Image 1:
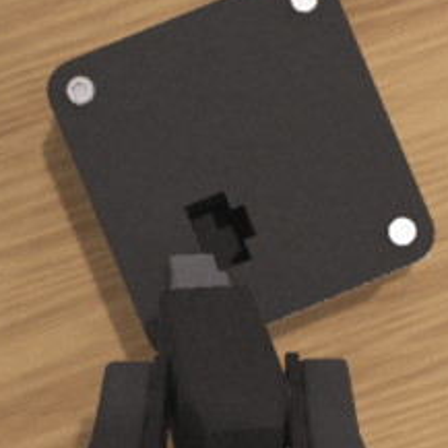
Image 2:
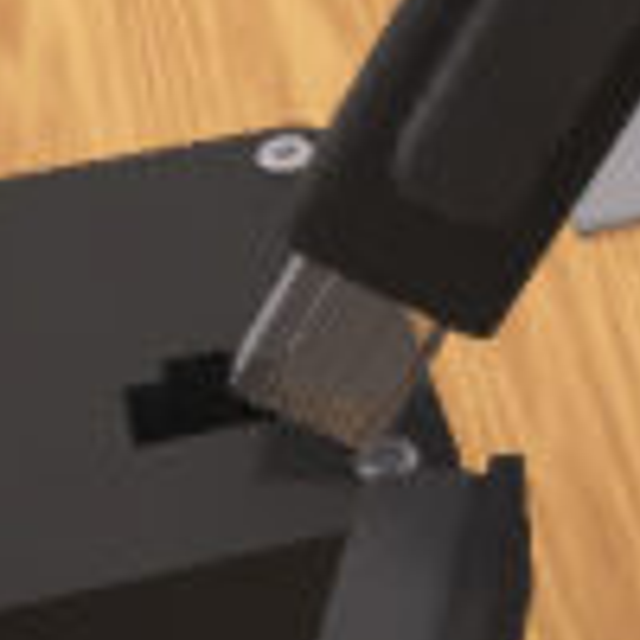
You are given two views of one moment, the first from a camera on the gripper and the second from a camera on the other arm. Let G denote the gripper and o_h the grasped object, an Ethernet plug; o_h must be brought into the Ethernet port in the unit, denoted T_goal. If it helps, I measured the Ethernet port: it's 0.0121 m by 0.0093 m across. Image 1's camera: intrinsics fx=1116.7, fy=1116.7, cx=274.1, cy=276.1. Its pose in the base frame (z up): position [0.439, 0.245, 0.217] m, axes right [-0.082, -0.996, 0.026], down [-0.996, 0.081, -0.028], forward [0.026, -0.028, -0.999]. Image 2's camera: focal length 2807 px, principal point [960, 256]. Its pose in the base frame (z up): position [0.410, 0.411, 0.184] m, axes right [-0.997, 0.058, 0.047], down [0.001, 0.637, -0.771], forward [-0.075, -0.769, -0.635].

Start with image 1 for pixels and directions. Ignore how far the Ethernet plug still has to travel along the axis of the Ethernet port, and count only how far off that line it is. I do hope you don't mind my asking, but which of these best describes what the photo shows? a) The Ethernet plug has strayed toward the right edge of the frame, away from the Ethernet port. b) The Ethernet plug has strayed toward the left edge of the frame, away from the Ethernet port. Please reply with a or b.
b

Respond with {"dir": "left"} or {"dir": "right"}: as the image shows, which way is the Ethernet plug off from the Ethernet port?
{"dir": "left"}

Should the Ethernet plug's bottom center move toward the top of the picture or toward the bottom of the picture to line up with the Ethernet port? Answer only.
up

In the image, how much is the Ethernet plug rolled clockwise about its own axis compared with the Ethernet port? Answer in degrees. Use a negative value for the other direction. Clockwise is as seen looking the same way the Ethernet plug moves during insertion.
22

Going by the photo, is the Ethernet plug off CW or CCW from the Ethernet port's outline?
It's off 22° CW.

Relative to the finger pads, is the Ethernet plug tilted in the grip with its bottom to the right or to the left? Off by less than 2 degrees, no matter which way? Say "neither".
left

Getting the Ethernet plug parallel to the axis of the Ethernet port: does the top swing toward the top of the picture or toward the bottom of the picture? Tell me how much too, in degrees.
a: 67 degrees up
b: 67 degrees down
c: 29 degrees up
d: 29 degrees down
c

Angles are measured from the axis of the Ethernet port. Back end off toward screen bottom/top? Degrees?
Toward screen bottom, 29°

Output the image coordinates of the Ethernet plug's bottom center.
[191, 286]

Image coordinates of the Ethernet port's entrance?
[217, 233]

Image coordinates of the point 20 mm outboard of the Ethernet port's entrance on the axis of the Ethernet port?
[214, 223]

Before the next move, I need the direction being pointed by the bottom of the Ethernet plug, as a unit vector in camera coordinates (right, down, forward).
[-0.20, -0.46, 0.86]

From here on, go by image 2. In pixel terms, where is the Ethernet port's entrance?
[208, 401]

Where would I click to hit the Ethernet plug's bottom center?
[305, 402]

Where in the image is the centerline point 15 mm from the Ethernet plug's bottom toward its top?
[396, 252]

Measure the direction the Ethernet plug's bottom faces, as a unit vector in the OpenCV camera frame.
[-0.53, 0.75, 0.40]

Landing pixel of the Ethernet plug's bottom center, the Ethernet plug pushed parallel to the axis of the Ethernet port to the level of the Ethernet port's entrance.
[311, 443]

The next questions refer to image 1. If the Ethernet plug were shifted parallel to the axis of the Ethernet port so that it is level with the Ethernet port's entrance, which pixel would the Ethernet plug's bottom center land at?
[192, 287]

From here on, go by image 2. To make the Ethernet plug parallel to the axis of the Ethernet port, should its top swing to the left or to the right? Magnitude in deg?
left, 31 degrees

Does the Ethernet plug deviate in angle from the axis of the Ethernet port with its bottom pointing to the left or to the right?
left
